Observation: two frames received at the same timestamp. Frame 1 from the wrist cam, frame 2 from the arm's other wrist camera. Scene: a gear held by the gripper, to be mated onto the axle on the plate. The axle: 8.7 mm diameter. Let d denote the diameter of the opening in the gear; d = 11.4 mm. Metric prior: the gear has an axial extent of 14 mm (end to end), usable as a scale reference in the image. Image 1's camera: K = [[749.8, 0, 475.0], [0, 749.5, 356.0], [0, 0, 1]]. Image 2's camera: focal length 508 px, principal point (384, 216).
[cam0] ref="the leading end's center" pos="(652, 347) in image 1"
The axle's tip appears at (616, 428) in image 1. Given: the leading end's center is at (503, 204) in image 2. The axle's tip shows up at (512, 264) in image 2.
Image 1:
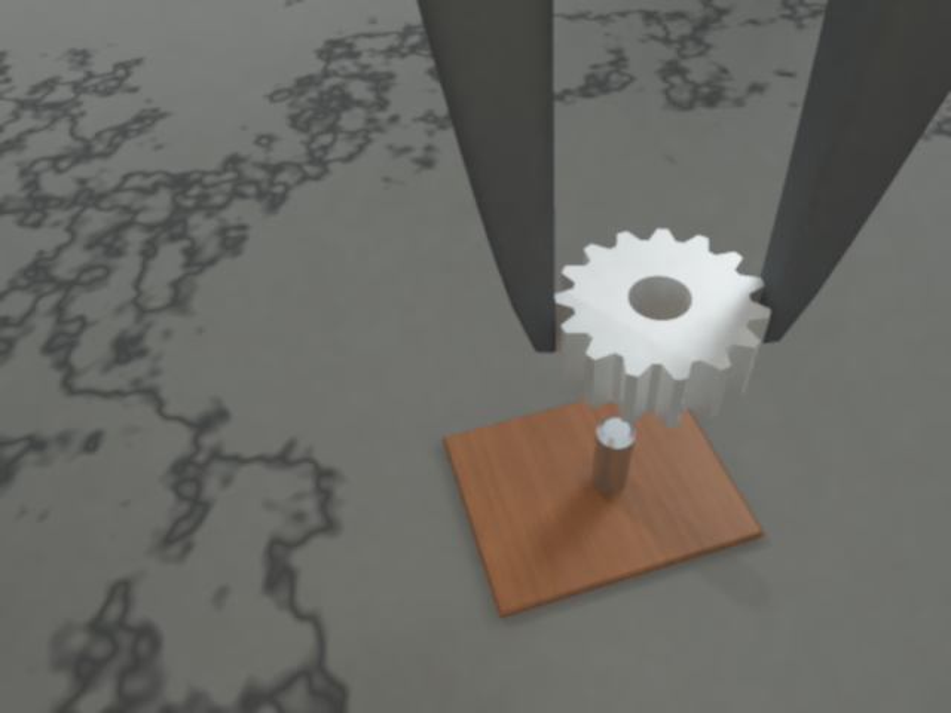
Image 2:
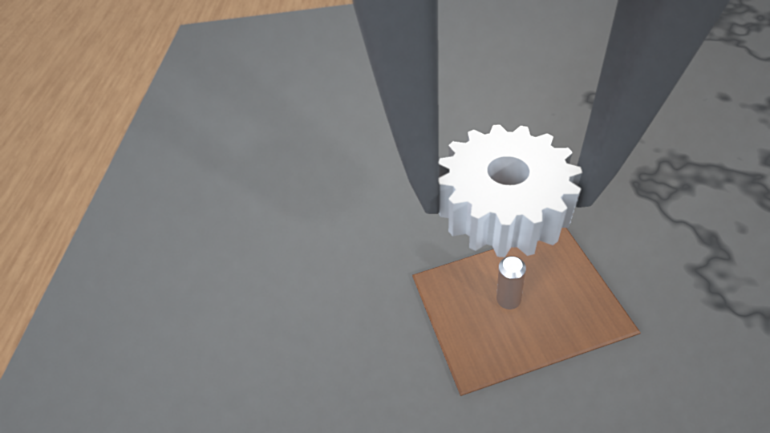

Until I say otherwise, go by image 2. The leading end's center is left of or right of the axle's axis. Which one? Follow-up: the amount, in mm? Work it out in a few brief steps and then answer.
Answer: Leading end at (503, 204), axle at (512, 264)
Gap along the axis ≈ 29.0 mm
Pushed straight on, it lands at (499, 262)
Its miss has a component of 13.5 px left
Scale that way ≈ 3.12 px/mm
Offset = 13.5 / 3.12 = 4.3 mm
=> 4.3 mm left
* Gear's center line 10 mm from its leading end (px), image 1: (657, 311)
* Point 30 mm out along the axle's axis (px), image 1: (631, 339)
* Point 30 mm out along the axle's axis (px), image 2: (519, 204)
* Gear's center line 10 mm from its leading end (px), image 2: (507, 179)
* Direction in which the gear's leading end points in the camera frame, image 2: [0.09, 0.65, 0.76]
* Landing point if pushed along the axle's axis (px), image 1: (636, 433)
